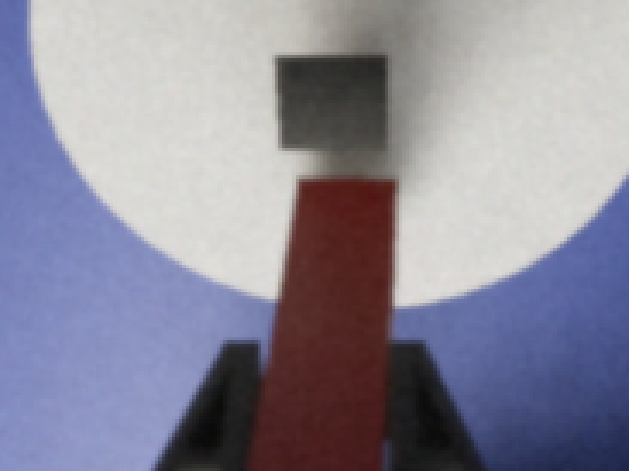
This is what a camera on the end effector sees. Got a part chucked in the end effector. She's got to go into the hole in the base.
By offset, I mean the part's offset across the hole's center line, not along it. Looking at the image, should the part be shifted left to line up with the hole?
Yes
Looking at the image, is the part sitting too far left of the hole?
No
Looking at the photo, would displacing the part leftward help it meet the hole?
Yes
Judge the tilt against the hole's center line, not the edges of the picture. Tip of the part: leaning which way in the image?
Right
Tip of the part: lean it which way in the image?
Left
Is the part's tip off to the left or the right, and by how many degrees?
The right, 2°
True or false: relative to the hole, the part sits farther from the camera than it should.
True
